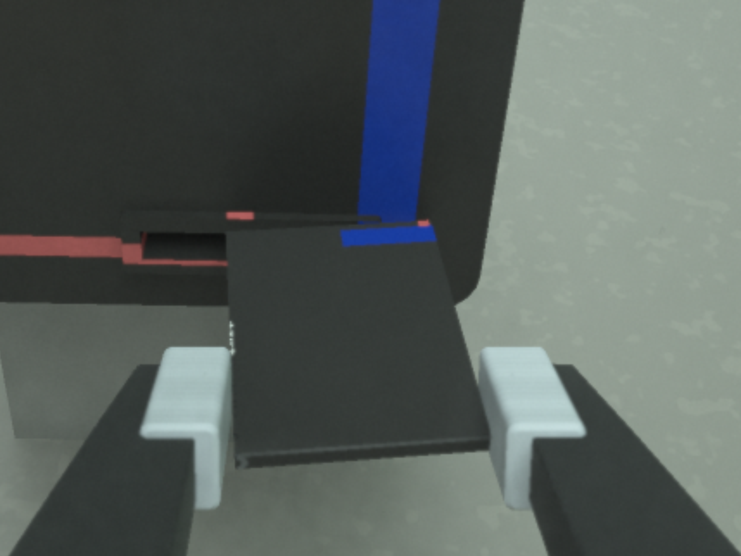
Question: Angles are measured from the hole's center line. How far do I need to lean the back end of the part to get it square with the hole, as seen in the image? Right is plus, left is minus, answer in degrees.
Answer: -4.8°
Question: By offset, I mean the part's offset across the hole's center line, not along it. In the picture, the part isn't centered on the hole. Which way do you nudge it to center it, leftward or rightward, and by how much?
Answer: Leftward, 9.2 mm
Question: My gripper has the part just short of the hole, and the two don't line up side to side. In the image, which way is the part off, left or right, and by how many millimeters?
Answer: Right, 9.2 mm
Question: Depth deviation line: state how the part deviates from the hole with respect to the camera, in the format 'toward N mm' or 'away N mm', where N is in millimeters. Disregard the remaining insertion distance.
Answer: toward 3.7 mm
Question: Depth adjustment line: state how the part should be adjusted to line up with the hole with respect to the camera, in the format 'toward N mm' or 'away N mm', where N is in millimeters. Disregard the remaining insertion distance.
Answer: away 3.7 mm
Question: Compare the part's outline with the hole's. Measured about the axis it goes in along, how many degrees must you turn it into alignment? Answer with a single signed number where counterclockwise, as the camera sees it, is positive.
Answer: -1.6 degrees
